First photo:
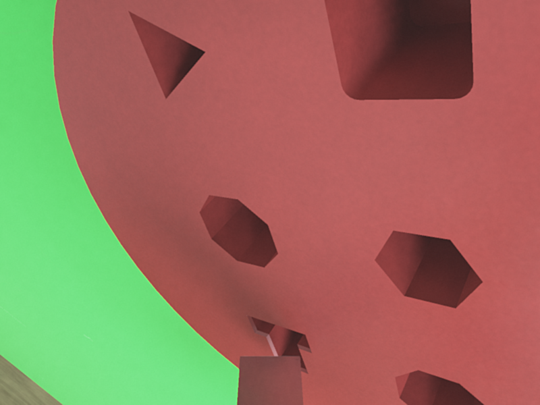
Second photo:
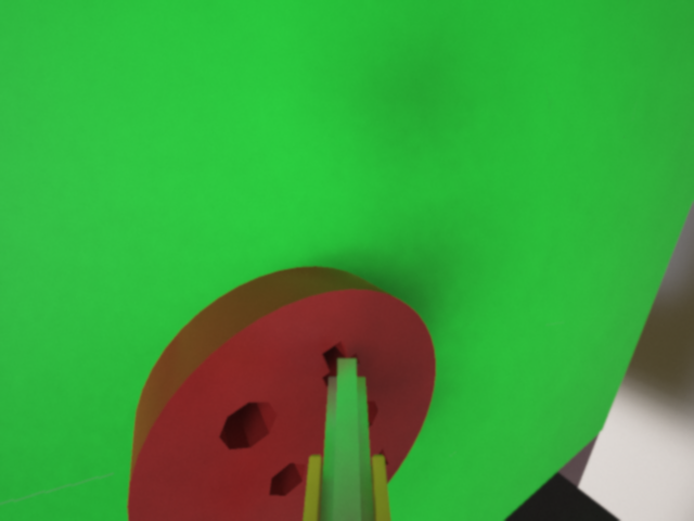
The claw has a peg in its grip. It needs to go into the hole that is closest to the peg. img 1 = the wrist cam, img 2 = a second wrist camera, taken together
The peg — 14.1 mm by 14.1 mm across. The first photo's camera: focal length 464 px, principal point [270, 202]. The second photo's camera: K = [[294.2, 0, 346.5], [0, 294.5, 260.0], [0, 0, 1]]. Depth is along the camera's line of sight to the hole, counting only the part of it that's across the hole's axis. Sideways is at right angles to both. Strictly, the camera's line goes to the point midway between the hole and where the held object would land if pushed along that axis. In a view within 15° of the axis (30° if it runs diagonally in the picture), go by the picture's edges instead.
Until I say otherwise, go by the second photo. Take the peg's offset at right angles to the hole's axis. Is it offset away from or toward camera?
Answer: Toward
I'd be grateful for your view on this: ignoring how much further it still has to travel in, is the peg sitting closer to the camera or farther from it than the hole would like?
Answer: closer
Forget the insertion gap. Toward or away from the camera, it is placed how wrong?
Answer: Too much toward the camera
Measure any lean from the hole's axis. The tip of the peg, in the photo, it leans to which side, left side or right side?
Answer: right
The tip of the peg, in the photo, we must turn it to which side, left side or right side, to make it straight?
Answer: left
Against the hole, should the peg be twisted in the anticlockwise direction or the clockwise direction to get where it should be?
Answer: anticlockwise
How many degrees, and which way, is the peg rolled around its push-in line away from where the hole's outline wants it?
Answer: 15° clockwise.
